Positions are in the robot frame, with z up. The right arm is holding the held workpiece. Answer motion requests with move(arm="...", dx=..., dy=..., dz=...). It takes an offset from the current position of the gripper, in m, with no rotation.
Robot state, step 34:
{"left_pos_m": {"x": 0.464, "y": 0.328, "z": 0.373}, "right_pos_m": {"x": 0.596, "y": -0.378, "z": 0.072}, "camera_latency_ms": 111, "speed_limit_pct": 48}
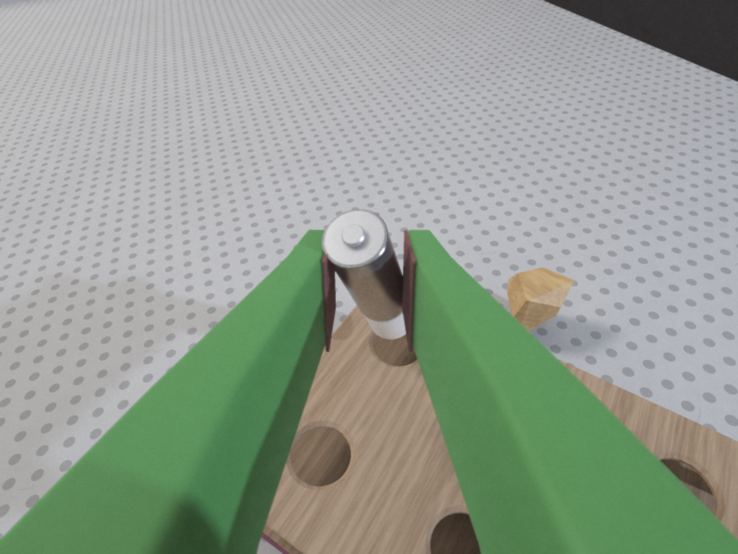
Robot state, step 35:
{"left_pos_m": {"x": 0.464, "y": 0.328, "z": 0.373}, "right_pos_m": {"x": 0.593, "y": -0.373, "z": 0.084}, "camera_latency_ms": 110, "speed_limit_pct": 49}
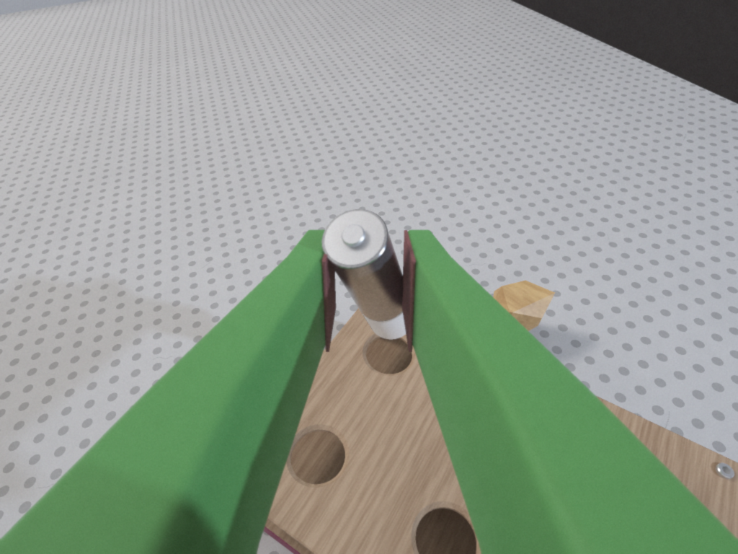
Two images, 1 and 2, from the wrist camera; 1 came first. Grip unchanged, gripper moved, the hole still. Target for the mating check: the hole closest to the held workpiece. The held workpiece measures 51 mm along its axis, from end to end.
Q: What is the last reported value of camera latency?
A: 110 ms
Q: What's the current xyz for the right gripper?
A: {"x": 0.593, "y": -0.373, "z": 0.084}
